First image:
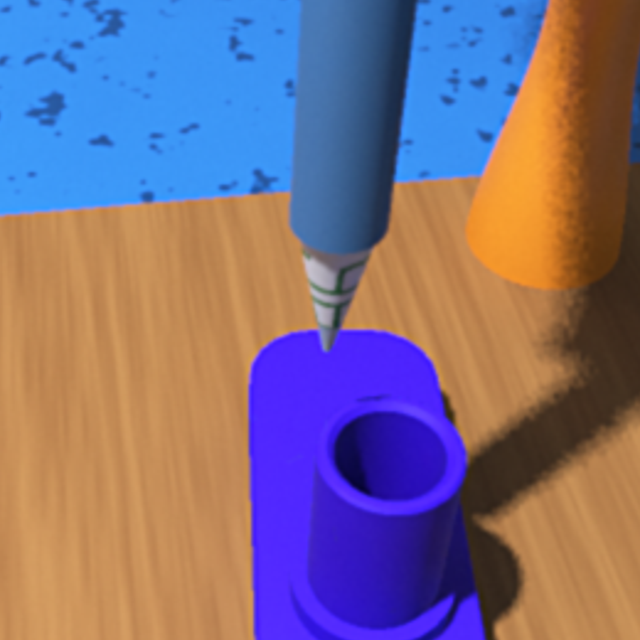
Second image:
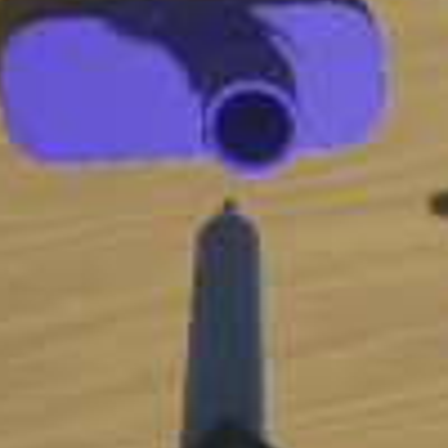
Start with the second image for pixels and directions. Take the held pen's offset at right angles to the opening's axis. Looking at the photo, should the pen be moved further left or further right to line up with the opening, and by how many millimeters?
Further right, 4.1 mm

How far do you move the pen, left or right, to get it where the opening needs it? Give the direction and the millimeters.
4.1 mm right

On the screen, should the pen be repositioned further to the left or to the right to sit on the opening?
It should be repositioned further to the right.

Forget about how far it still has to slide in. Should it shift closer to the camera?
Yes
